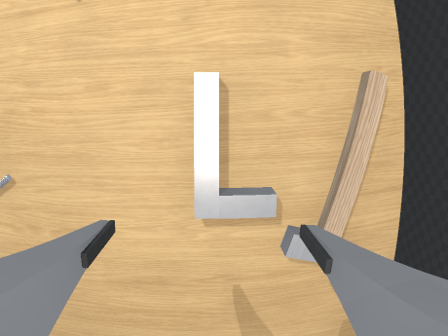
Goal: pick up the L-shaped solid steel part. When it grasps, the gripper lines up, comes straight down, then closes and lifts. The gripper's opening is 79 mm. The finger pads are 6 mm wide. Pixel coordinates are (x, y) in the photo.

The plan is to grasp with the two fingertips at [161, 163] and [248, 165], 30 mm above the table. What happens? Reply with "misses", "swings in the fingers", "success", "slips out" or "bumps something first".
misses
